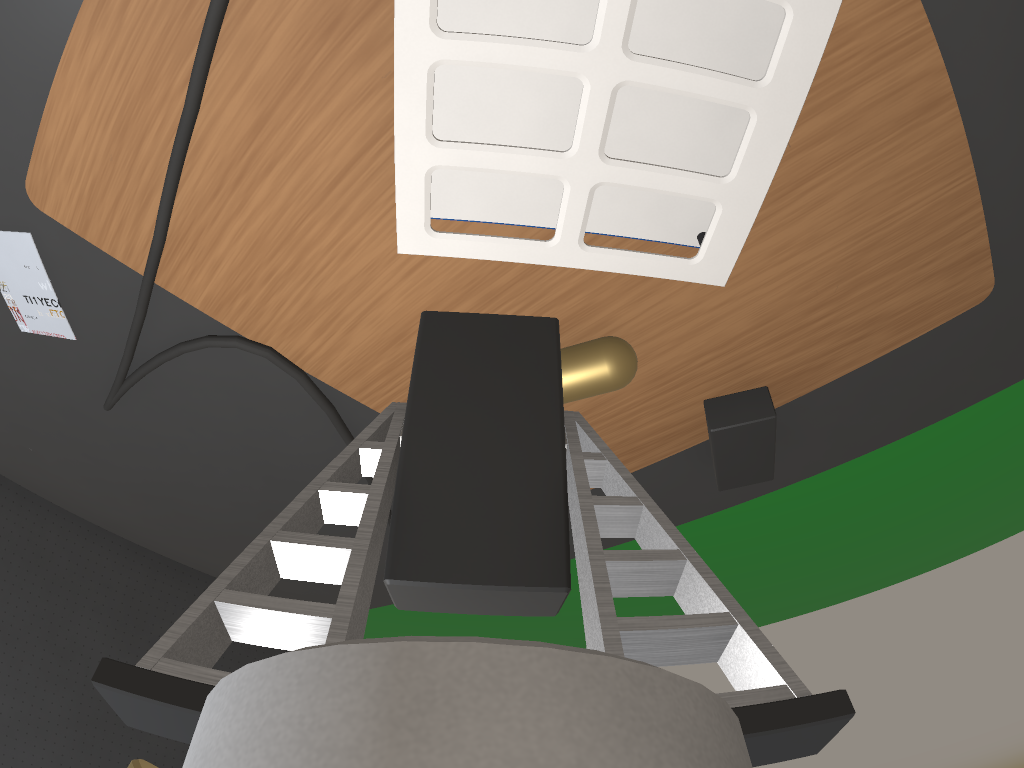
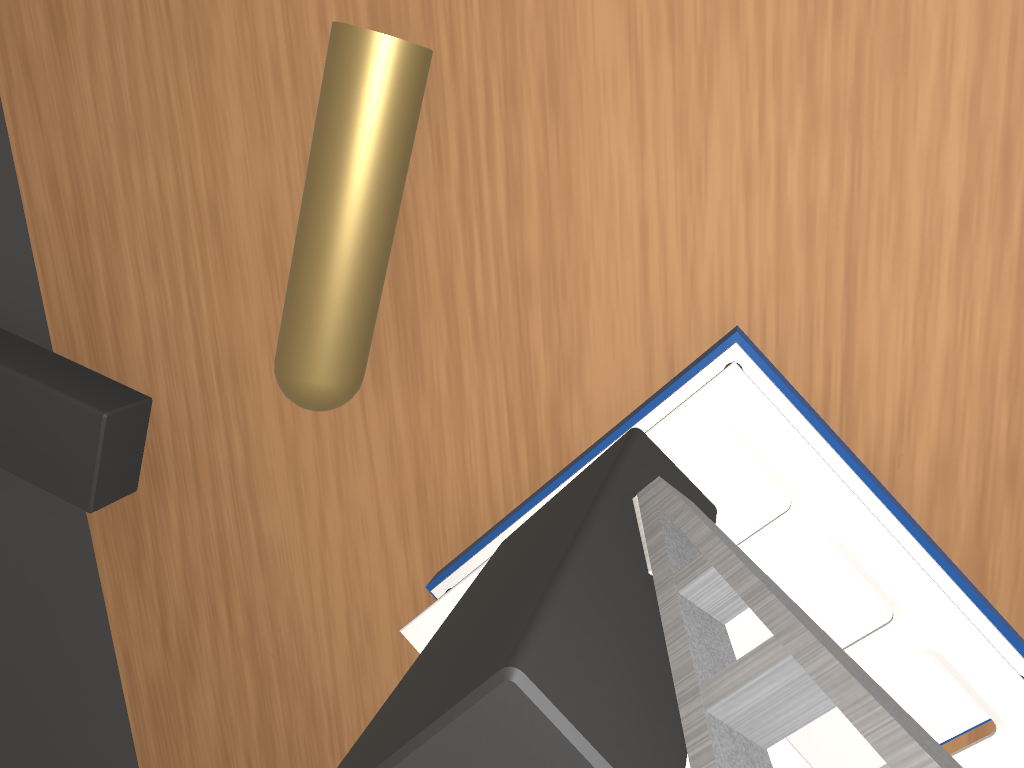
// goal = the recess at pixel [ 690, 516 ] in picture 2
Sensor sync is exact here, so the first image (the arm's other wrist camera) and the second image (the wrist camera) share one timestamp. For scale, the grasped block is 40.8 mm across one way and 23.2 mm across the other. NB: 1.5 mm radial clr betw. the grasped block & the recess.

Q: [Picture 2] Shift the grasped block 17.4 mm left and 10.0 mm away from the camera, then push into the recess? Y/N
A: No. That move goes the wrong way. Turn the grasped block 2° clockwise, as seen from its tail end. Move the grasped block 17.4 mm right and 10.0 mm away from the camera. Then push it straight in.
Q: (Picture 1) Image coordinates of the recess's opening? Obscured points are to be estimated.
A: (495, 207)
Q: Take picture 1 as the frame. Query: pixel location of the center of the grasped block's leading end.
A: (488, 338)
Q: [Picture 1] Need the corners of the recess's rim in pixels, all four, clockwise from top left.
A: (430, 169), (565, 181), (553, 244), (429, 233)
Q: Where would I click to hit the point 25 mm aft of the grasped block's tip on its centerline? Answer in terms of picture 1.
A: (485, 404)
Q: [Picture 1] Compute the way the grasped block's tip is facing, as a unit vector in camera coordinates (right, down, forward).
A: [0.01, -0.79, 0.61]
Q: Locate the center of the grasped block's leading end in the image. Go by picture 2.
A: (603, 528)
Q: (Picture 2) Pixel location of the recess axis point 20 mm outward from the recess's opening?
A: (684, 551)
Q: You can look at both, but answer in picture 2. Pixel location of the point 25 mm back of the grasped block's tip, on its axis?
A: (577, 587)
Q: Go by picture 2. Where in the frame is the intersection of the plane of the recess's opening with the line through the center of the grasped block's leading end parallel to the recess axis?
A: (633, 460)
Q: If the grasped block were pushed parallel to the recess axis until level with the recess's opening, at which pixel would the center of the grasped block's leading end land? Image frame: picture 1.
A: (493, 254)
